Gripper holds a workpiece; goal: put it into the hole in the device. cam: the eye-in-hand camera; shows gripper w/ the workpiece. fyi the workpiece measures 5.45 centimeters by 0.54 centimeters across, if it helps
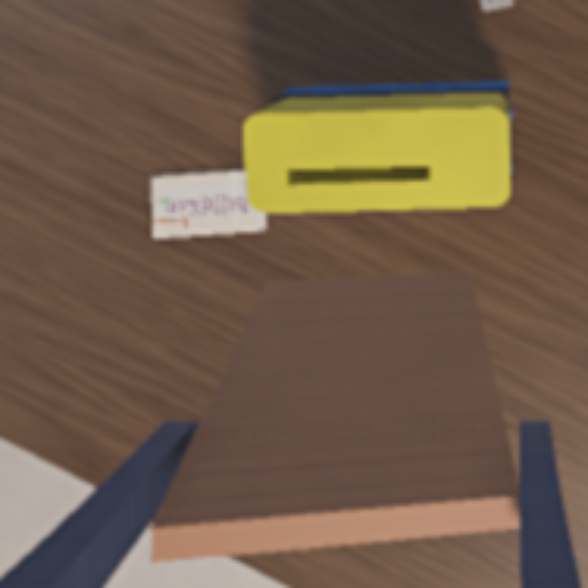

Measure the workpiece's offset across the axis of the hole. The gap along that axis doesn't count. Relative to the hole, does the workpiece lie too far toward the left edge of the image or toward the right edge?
It lies too far toward the right edge.
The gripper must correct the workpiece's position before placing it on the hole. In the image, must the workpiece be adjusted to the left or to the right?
To the left
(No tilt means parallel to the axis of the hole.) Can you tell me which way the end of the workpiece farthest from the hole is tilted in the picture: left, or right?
Right
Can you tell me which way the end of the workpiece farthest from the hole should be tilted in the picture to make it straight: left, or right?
Left
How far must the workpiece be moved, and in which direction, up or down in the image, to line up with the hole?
10 mm up
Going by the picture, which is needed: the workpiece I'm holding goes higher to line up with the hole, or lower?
higher
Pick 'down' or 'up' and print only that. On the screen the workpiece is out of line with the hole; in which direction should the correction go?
up
